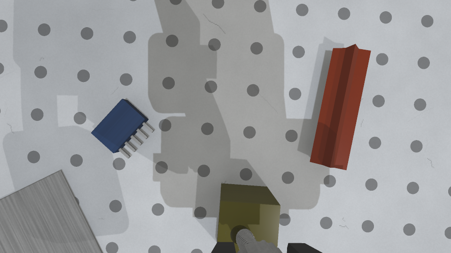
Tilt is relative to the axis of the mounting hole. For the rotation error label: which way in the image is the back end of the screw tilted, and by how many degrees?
Right, 8°

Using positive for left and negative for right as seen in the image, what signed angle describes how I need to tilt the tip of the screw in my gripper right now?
-8°

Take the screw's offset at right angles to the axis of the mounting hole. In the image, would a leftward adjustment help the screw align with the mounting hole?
Yes

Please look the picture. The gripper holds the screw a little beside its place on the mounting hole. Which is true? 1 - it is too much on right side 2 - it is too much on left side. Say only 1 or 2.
1
